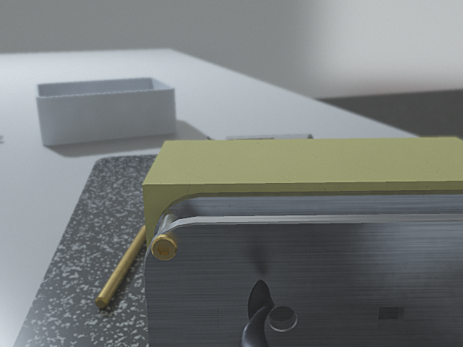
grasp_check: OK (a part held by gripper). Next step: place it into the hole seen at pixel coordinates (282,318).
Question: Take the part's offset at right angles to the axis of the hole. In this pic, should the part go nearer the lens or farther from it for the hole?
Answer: Farther
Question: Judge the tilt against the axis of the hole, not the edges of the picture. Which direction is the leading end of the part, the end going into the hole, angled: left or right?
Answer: right
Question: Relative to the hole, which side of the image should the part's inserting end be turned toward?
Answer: Left
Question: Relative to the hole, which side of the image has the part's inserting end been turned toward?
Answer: Right
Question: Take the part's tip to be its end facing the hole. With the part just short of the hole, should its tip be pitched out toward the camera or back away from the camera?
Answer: Out toward the camera
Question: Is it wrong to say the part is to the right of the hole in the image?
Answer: Yes
